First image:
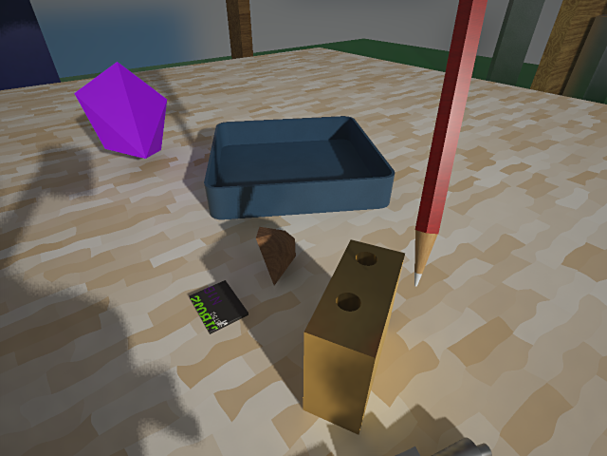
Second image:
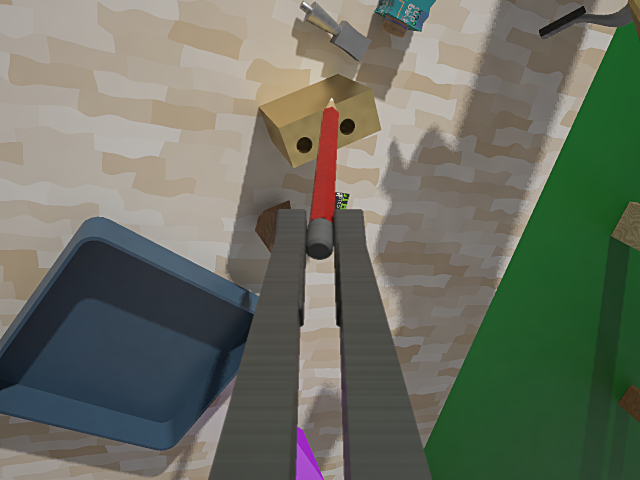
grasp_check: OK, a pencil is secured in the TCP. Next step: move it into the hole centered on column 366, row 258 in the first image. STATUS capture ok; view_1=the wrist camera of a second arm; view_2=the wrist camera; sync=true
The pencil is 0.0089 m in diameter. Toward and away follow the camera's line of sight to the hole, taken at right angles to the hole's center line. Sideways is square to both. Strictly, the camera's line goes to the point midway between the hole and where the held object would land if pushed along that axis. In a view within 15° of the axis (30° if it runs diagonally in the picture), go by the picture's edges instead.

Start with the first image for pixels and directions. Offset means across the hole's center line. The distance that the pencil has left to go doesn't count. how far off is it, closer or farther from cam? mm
closer, 22 mm

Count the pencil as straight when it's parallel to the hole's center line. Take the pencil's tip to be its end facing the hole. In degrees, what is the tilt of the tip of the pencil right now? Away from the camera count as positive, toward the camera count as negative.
-24°

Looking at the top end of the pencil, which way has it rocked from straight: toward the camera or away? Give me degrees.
Away from the camera, 24°
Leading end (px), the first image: [415, 286]
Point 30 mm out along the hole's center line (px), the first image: [375, 200]
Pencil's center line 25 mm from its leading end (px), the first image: [429, 218]
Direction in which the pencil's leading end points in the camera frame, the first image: [-0.11, 0.97, 0.23]
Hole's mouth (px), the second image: [304, 145]
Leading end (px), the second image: [331, 98]
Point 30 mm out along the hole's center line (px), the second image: [321, 161]
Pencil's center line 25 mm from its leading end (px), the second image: [330, 118]
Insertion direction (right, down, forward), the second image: [-0.32, -0.46, 0.83]
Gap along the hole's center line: 11 mm
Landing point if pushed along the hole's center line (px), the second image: [325, 95]
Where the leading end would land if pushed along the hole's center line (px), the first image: [410, 305]

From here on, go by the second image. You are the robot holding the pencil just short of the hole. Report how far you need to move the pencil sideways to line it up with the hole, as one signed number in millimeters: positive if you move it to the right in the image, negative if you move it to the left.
-12 mm

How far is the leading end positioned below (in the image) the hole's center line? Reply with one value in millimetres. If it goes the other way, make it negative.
-27

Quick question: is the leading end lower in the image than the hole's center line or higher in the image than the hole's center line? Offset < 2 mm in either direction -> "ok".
Higher
